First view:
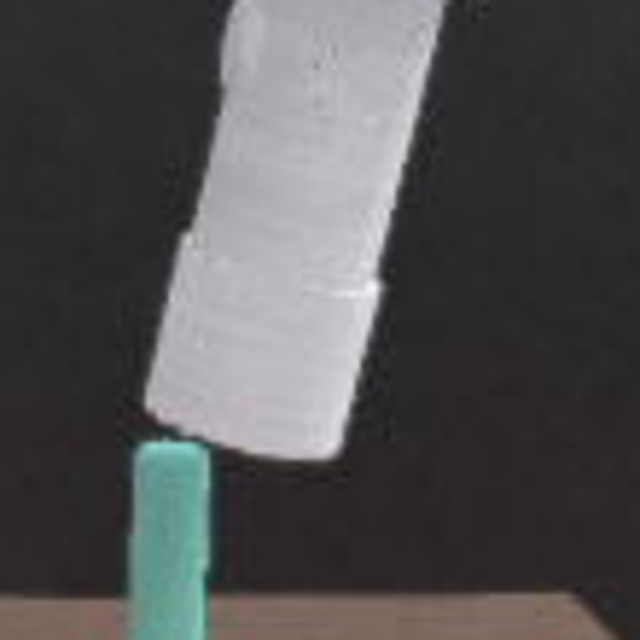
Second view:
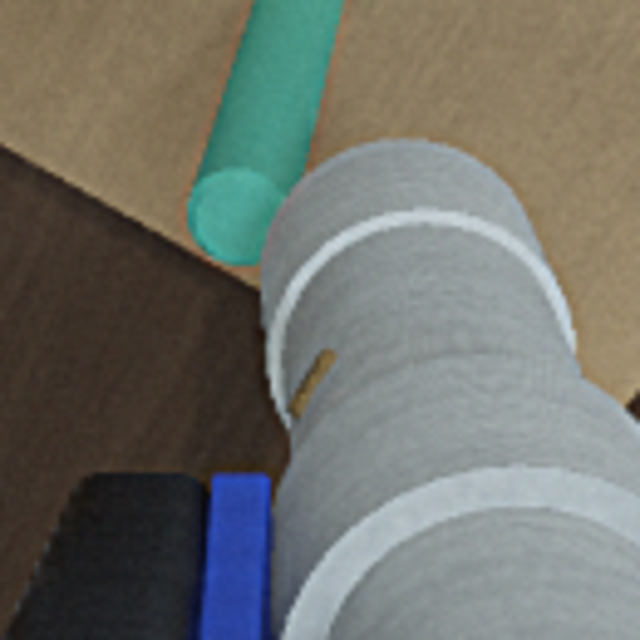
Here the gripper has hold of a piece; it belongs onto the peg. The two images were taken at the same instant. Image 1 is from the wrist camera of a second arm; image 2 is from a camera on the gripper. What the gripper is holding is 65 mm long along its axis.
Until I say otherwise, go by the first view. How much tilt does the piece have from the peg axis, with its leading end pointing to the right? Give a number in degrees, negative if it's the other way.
-11.1

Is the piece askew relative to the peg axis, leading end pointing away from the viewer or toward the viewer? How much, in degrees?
1.4° away

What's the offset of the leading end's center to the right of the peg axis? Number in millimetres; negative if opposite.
5.7

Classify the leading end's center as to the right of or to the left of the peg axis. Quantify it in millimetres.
5.7 mm right

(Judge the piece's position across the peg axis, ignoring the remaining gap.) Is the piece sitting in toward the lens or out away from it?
in

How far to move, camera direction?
8.3 mm away from the camera.
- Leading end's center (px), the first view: x=241, y=426
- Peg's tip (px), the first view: x=172, y=447
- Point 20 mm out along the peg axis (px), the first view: x=180, y=211
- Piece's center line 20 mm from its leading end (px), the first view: x=299, y=189
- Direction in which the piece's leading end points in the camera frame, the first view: [-0.25, 0.90, 0.37]
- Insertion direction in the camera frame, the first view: [-0.06, 0.93, 0.36]
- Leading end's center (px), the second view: x=399, y=274
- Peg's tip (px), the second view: x=237, y=223
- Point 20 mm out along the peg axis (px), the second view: x=193, y=382
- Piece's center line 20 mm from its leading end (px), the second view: x=432, y=399
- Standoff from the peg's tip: 4.1 mm
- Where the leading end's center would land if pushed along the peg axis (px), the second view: x=403, y=244
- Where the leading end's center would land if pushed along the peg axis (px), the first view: x=239, y=474
